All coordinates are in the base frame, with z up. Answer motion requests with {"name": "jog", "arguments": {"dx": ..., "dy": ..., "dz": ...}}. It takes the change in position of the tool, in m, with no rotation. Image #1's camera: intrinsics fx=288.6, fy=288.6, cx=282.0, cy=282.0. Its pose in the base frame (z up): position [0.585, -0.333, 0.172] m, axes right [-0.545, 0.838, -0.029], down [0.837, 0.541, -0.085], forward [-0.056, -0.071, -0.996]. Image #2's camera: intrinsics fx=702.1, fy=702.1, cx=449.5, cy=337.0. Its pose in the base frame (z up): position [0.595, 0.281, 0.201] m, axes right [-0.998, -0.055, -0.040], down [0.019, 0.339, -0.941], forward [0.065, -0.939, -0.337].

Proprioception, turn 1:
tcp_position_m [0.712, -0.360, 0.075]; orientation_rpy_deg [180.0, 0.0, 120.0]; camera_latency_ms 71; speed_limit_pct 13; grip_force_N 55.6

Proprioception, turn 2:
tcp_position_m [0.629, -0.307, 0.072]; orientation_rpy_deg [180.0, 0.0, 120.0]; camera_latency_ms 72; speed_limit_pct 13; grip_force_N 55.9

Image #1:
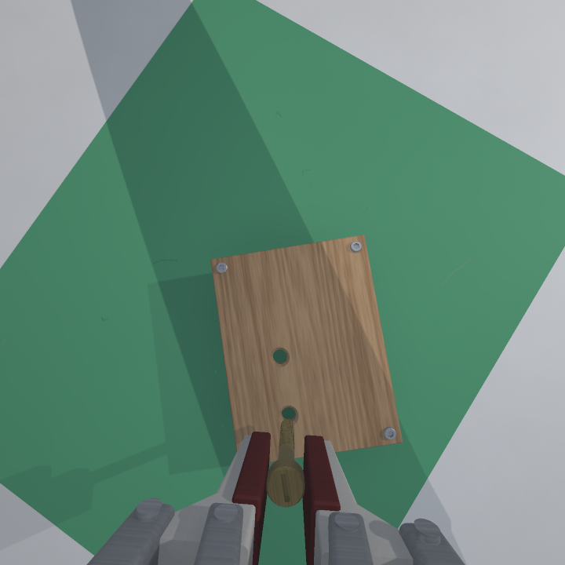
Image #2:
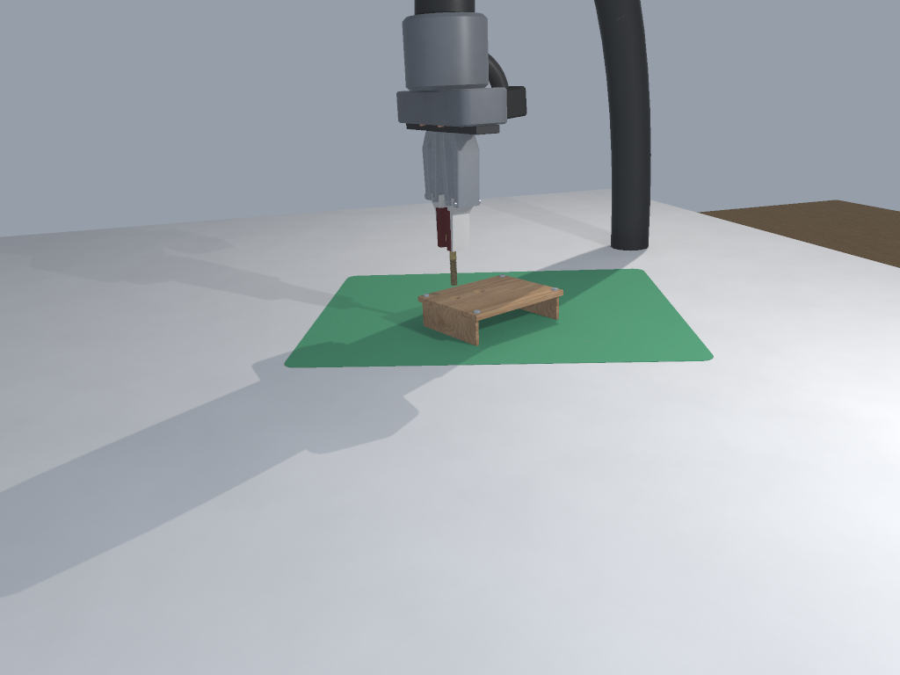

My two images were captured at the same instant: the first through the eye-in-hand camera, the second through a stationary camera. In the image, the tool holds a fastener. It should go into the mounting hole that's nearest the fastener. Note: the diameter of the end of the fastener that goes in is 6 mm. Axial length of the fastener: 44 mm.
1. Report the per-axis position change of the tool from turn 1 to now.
[-0.083, 0.053, -0.003]
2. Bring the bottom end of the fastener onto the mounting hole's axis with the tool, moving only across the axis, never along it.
{"name": "jog", "arguments": {"dx": 0.000, "dy": 0.000, "dz": 0.000}}
